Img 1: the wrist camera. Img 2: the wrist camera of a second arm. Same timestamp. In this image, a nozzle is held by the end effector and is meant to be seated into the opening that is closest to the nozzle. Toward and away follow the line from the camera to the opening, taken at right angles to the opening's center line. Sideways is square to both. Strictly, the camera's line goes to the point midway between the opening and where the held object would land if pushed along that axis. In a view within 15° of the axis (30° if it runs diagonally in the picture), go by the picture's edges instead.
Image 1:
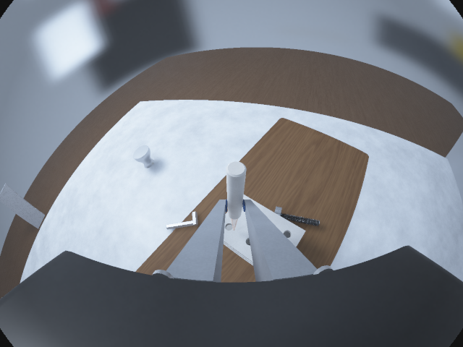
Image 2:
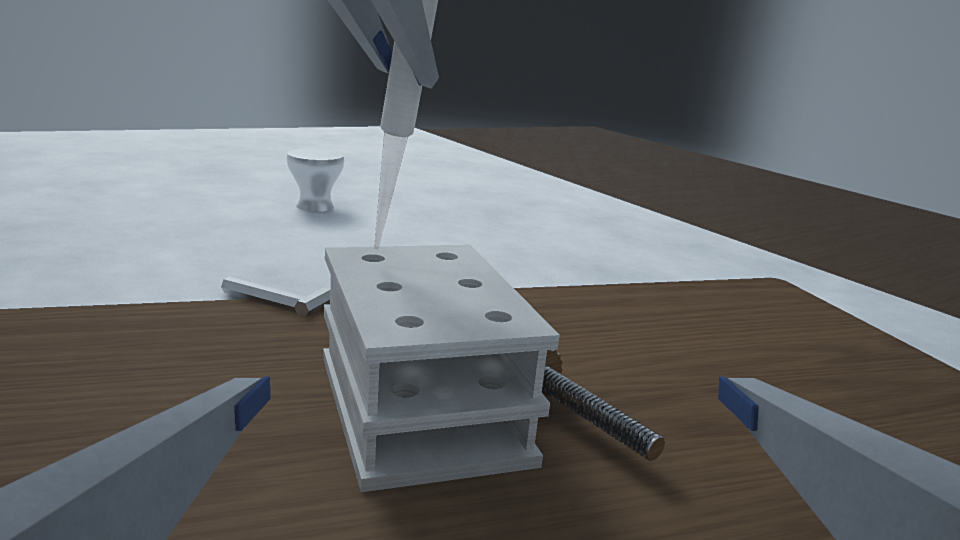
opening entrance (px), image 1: x=228, y=226
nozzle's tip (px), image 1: x=233, y=230
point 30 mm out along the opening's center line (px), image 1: x=224, y=217
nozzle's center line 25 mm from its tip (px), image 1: x=234, y=222
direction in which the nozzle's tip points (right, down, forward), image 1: [0.00, 0.61, 0.79]
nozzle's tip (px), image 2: x=376, y=248
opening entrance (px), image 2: x=373, y=258
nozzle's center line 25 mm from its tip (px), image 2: x=386, y=188
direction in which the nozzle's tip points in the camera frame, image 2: [-0.22, 0.89, 0.41]
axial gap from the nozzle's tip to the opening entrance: 7.6 mm
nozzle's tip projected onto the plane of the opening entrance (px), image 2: x=375, y=266
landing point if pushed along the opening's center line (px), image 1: x=234, y=232
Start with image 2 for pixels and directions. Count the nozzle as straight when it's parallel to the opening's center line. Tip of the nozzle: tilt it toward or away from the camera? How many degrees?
Toward, 5.6°
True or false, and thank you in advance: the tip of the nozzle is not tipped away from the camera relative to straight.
False
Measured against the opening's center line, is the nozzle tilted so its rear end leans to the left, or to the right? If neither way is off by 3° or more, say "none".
right
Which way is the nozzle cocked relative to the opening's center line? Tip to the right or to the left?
left
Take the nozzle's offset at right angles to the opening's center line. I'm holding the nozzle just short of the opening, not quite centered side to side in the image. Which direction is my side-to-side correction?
Leftward.
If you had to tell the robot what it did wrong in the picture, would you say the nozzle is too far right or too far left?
I'd say it's too far right.
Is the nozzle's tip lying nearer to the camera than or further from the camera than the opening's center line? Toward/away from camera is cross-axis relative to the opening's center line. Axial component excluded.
nearer
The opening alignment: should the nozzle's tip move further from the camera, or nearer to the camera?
further
